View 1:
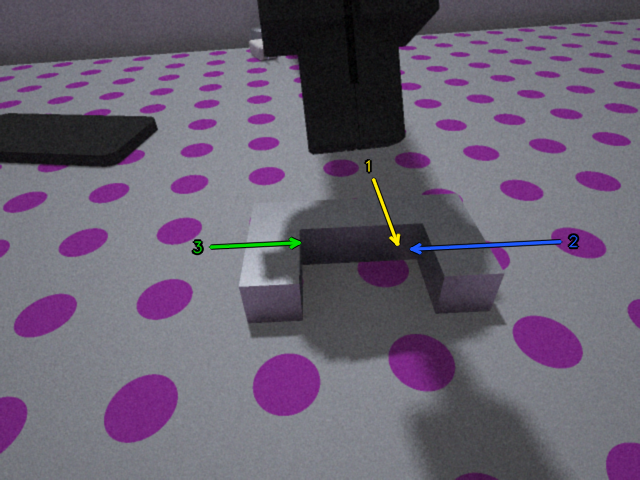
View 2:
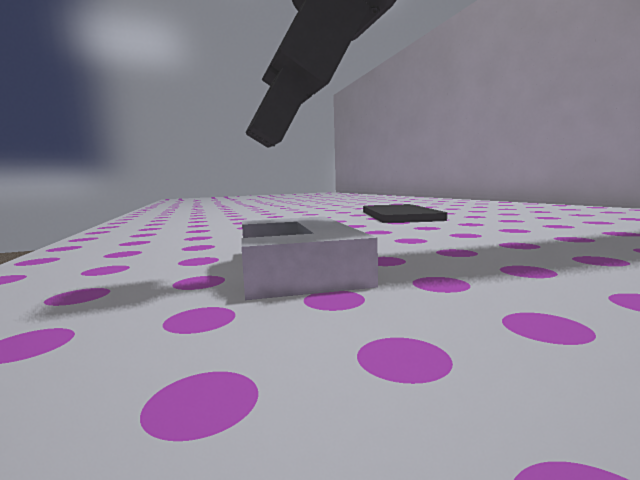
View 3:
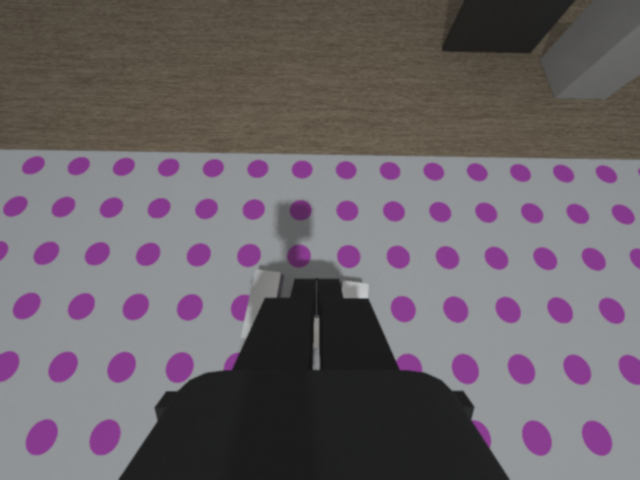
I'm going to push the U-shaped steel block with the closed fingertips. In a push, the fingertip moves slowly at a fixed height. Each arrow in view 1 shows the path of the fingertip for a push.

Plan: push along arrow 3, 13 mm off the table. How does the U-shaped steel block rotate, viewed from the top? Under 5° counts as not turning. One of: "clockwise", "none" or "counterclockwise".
none
